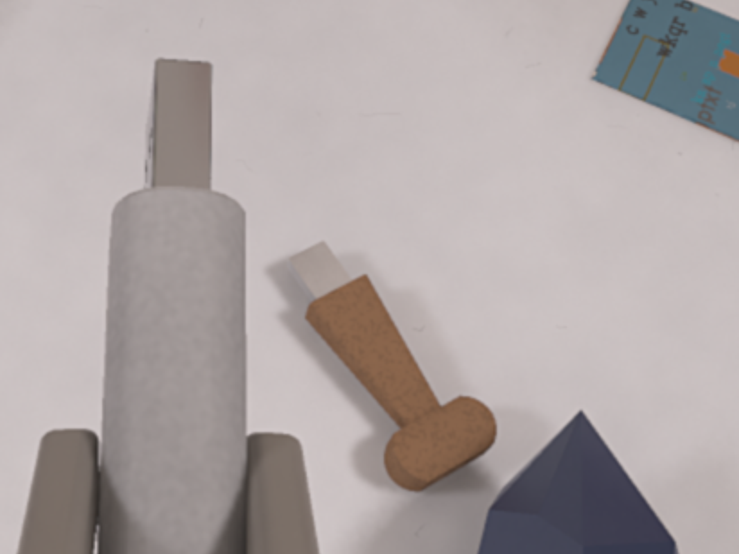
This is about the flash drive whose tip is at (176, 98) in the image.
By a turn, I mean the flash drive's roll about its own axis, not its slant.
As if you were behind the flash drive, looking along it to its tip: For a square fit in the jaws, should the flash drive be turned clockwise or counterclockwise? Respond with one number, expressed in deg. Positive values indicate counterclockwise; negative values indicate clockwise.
+5
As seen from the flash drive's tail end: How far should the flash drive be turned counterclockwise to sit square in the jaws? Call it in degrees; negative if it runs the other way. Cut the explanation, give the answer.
+5
